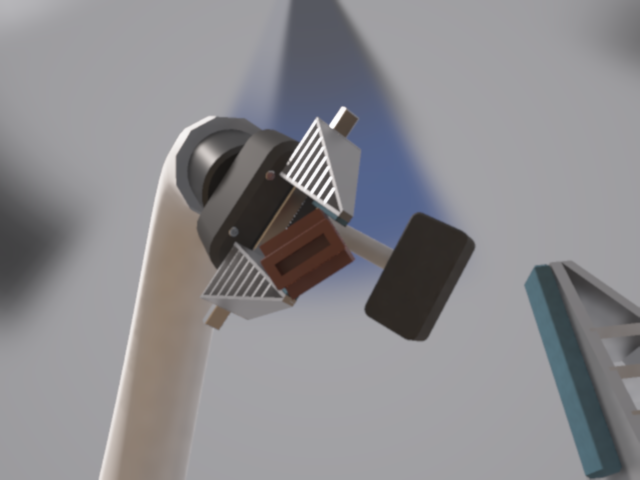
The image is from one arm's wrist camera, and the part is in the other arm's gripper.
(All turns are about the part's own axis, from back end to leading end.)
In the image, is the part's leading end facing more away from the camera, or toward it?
Toward
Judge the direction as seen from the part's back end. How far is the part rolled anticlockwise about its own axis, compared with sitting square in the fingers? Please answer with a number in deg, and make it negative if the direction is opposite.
23
